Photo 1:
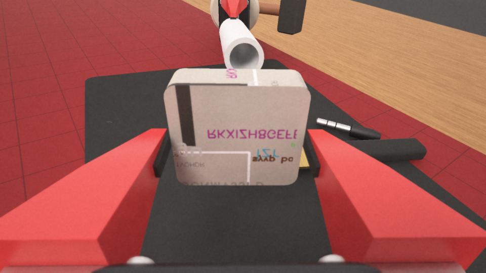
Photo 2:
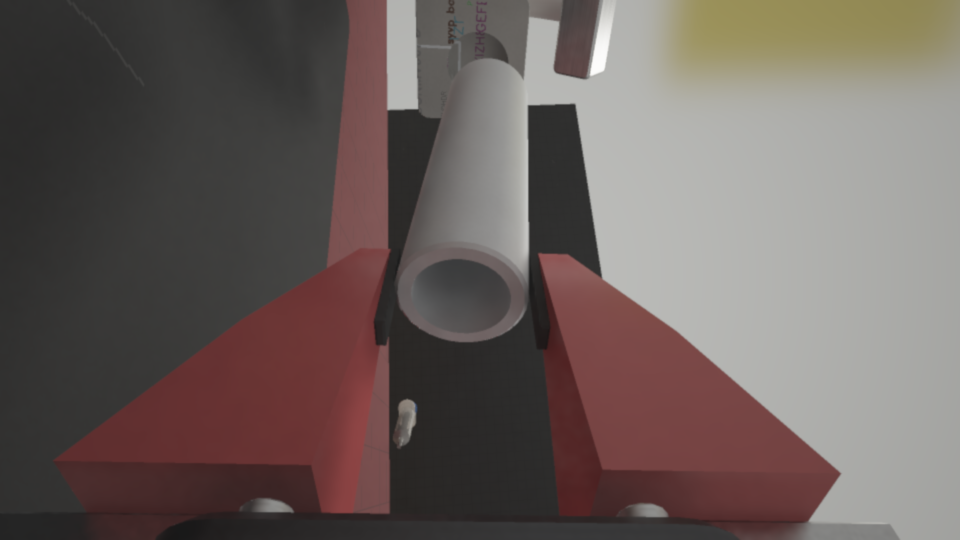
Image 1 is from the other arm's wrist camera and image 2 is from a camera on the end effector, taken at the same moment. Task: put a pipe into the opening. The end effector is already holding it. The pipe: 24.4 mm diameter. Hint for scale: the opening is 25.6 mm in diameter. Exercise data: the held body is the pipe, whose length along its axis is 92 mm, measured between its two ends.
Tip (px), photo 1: (244, 58)
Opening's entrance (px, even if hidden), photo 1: (233, 114)
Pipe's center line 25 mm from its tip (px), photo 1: (240, 49)
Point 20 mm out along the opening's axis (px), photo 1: (234, 93)
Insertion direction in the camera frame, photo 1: [0.02, 0.57, -0.82]
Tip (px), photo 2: (488, 98)
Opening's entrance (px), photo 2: (477, 64)
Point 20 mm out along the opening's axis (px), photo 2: (478, 77)
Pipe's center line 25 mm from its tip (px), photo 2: (483, 133)
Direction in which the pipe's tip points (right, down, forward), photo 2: [0.06, -0.64, 0.77]
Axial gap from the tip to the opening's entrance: 64.6 mm
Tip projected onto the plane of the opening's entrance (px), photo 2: (485, 50)
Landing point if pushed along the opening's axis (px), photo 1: (247, 108)
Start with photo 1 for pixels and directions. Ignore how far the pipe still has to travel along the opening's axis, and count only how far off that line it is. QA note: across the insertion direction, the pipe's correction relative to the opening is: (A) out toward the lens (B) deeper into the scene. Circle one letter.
B
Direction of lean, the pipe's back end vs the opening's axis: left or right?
Left
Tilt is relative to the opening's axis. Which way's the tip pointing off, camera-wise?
Toward the camera.
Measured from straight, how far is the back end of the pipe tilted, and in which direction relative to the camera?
3.8°, away from the camera
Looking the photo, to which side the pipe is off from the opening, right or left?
Right
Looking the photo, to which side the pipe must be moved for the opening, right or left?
Left
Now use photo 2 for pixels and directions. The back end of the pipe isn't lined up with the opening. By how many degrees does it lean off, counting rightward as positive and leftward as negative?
-4.2°
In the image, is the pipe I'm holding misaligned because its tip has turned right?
Yes
